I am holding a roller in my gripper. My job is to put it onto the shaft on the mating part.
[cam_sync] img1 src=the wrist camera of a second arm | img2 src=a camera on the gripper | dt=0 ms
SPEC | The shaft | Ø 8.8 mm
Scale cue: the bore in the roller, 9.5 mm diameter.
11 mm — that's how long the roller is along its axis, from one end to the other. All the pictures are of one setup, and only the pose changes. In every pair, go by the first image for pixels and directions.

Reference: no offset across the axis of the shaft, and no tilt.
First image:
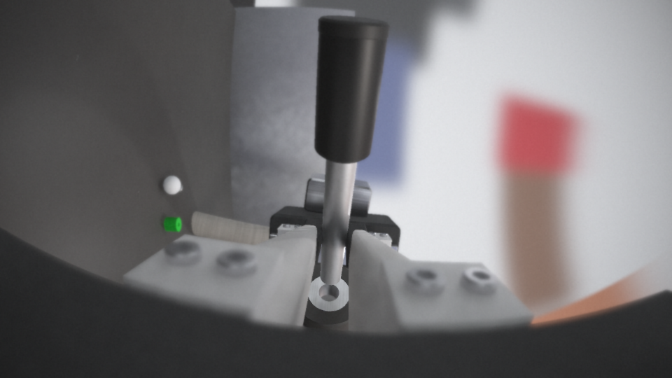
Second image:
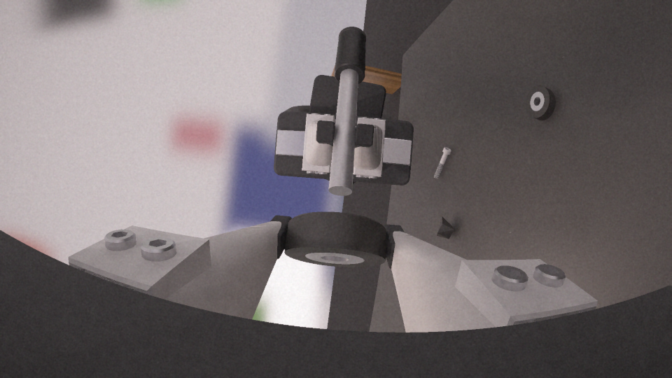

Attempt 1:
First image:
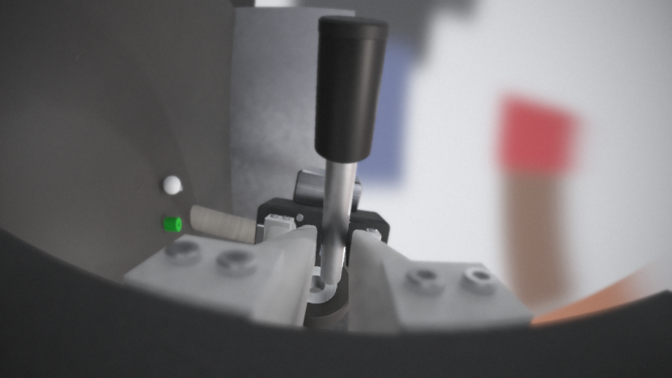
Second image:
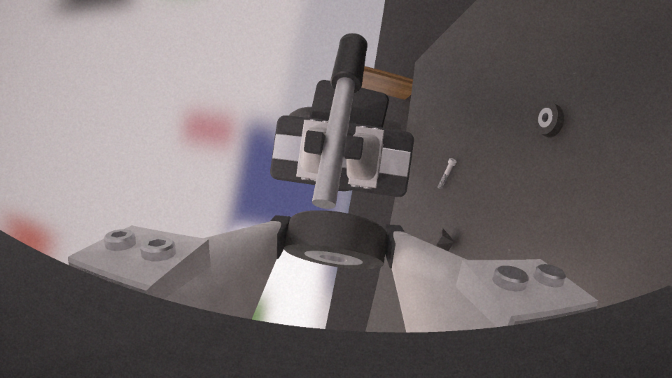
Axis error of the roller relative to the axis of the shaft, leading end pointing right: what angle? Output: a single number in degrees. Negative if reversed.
0

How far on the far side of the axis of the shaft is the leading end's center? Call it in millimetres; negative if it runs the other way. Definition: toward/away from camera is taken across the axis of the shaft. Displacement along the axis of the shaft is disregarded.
0.5

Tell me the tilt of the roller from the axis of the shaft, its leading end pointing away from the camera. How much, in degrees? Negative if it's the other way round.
0

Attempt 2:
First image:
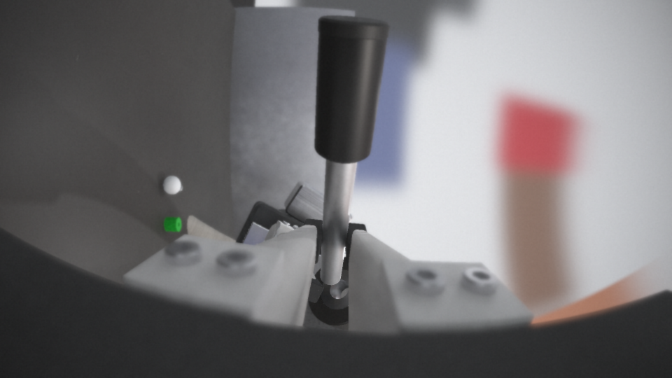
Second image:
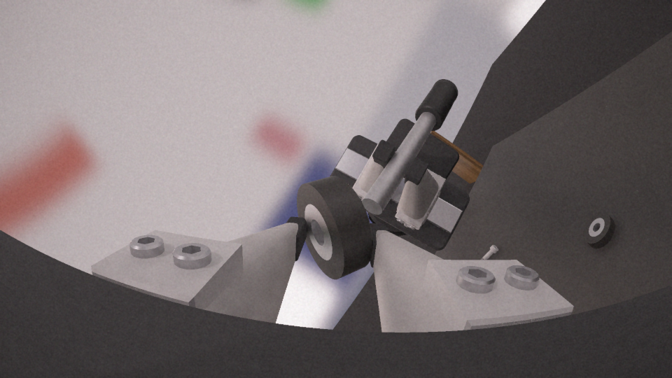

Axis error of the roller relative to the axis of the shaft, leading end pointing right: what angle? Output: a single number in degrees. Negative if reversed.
-29

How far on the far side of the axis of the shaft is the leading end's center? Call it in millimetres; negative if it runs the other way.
1.0

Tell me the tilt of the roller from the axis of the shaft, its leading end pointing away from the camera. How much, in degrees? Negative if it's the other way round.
-12

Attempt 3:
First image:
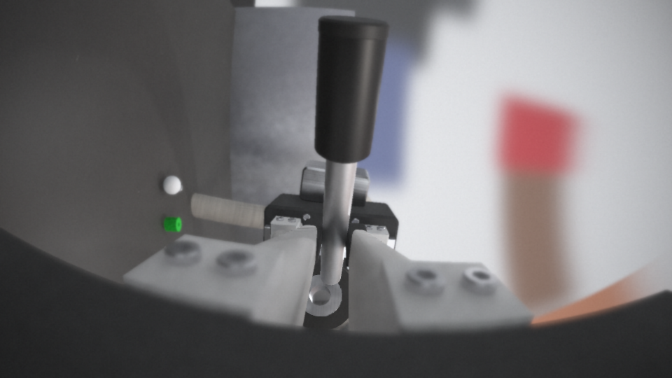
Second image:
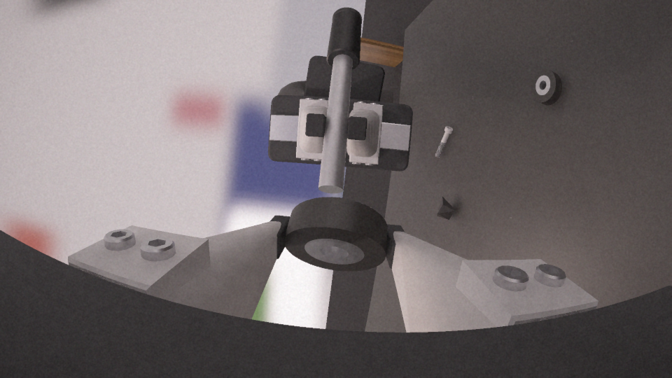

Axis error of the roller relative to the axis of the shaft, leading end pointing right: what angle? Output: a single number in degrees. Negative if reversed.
-4

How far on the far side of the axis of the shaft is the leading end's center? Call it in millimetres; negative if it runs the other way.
-3.4

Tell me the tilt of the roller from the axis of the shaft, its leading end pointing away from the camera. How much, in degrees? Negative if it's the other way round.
-18

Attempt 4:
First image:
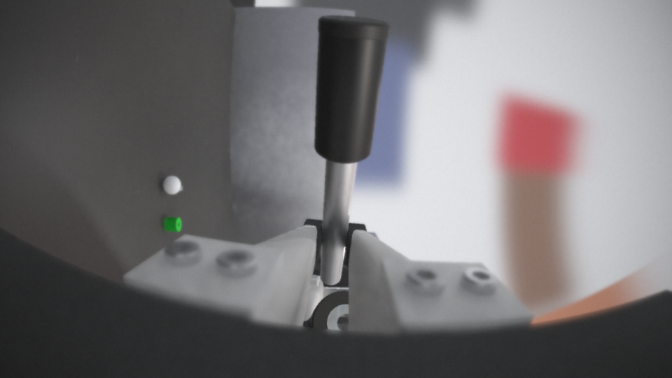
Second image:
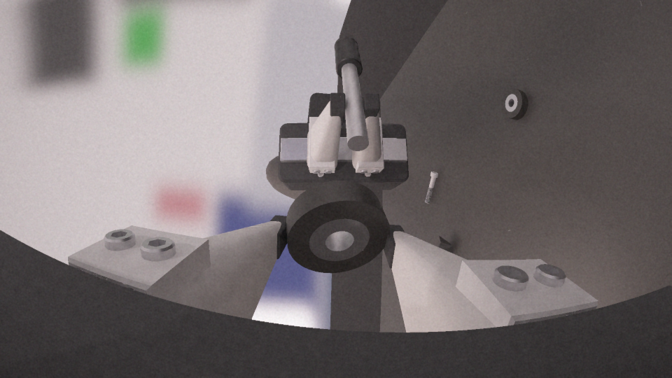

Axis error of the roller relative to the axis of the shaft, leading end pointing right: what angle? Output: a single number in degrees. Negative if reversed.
9

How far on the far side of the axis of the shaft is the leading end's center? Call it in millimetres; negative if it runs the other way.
-7.0

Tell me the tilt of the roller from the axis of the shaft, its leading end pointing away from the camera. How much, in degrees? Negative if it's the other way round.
-16
